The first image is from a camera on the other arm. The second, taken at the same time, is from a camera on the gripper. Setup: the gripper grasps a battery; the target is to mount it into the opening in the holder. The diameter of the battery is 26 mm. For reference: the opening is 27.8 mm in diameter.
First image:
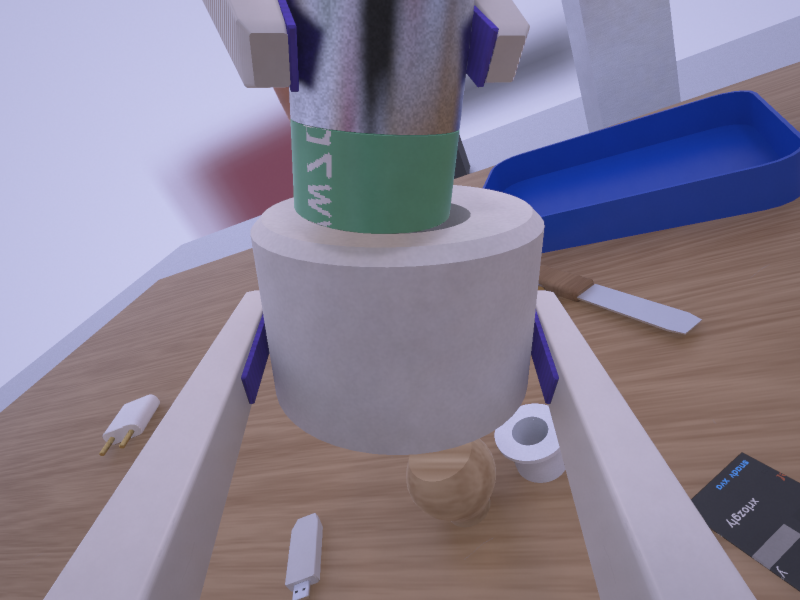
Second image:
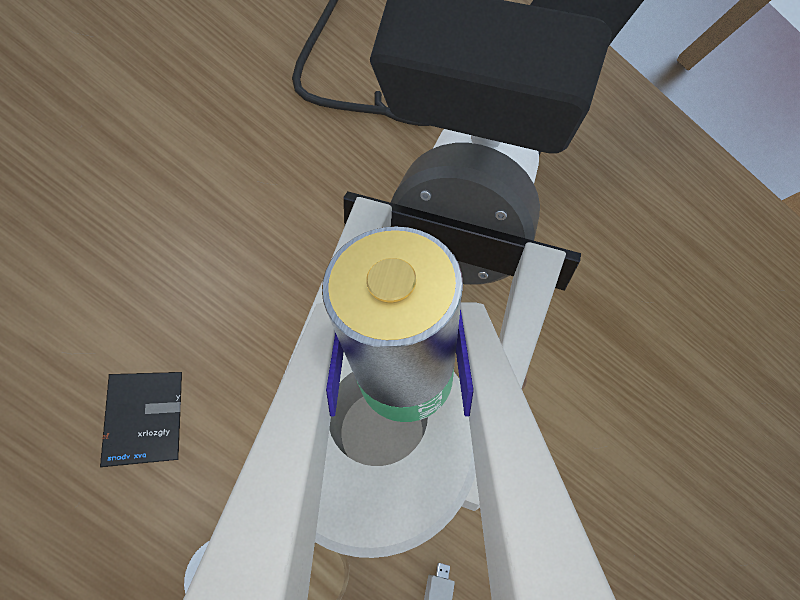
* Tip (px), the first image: (372, 209)
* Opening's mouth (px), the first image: (398, 213)
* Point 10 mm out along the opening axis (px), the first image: (397, 160)
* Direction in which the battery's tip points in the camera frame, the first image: [-0.06, 0.88, 0.46]
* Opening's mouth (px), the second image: (377, 413)
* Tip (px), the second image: (406, 375)
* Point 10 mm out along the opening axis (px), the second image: (376, 405)
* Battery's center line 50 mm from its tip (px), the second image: (391, 281)
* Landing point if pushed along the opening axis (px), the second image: (405, 379)
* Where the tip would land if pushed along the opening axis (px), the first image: (373, 230)
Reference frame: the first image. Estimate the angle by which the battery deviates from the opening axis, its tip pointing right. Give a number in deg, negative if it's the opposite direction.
-5
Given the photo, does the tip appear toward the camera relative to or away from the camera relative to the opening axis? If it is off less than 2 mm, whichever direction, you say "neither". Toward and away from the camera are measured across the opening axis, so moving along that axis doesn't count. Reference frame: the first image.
Toward
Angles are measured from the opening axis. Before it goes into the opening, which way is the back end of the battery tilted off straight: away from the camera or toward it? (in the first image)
The back end is tilted 4° toward the camera.
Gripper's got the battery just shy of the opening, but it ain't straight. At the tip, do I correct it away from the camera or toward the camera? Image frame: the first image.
Toward
